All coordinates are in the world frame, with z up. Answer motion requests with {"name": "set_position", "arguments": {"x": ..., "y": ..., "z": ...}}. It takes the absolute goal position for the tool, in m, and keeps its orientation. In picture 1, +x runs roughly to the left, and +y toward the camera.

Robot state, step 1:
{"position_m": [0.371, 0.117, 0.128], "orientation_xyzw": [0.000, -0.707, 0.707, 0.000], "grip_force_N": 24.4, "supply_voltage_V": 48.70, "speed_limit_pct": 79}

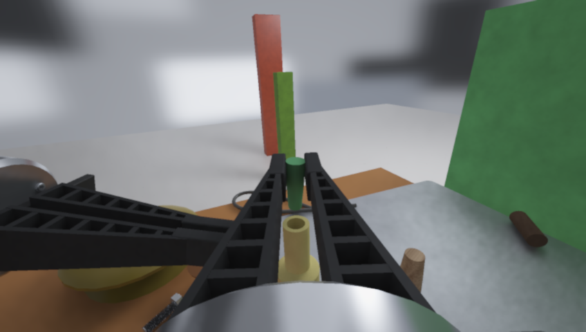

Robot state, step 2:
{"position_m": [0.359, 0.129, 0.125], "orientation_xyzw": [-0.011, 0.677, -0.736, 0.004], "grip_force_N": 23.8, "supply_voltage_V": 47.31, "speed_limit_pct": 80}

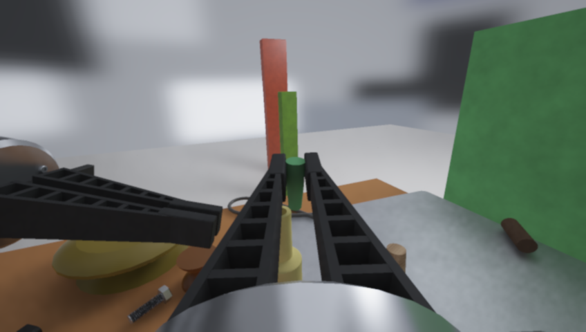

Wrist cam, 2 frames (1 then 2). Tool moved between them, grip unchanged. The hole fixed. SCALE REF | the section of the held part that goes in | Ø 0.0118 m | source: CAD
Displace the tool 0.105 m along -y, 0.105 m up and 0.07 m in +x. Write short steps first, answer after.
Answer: Now at [0.359, 0.129, 0.125]
Move by [0.070, -0.105, 0.105]
x: 0.359 + 0.070 = 0.429
y: 0.129 - 0.105 = 0.024
z: 0.125 + 0.105 = 0.230
Answer: {"name": "set_position", "arguments": {"x": 0.429, "y": 0.024, "z": 0.230}}
